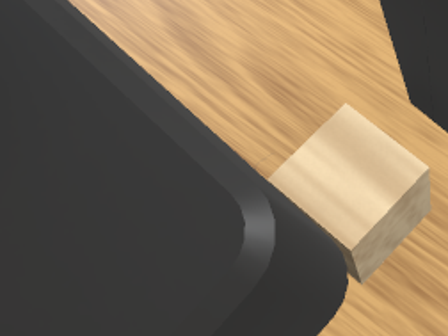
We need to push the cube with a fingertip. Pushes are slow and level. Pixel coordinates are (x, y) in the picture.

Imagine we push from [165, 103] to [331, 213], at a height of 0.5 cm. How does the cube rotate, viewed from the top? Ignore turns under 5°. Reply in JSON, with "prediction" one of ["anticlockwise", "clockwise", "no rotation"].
{"prediction": "anticlockwise"}

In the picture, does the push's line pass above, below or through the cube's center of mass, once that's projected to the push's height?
Below it

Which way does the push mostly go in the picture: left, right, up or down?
right
